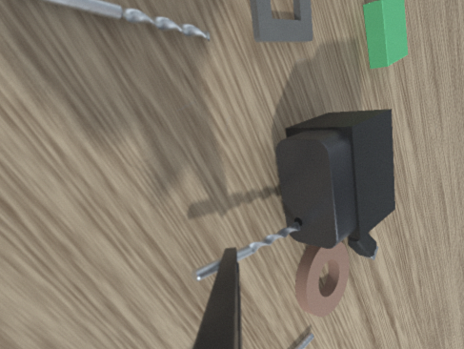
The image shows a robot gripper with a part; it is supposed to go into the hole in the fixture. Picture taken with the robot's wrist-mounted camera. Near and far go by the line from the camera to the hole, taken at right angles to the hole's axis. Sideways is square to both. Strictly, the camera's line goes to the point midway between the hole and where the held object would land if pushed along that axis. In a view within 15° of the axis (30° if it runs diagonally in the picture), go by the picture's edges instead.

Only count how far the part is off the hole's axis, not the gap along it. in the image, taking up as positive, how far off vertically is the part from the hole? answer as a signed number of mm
-1.7 mm

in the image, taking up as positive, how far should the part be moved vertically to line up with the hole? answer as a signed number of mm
+1.7 mm

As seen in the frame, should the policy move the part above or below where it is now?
Above

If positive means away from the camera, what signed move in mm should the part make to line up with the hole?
-1.3 mm

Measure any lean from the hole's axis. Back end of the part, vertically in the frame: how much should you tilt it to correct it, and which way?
5°, down

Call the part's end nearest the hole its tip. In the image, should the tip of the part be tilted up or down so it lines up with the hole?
up

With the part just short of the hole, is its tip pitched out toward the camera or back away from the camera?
Back away from the camera

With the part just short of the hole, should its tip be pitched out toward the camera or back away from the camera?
Out toward the camera

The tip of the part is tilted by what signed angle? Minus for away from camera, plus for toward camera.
-7°
